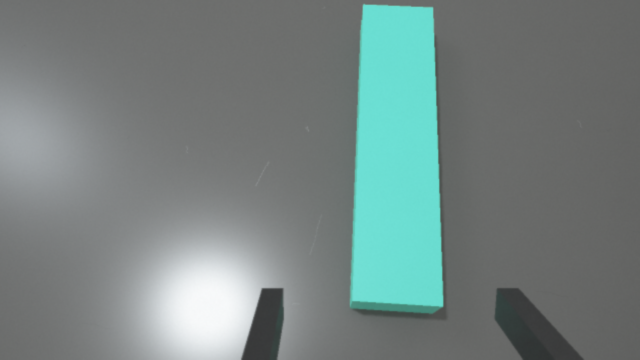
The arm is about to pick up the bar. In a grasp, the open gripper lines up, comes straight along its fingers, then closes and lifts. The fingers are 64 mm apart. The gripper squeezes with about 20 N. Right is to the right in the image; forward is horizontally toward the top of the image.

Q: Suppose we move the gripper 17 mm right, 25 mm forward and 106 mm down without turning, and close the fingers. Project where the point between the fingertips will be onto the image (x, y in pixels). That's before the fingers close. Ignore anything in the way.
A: [393, 284]

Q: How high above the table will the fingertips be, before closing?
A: 9 mm

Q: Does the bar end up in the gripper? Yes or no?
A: Yes
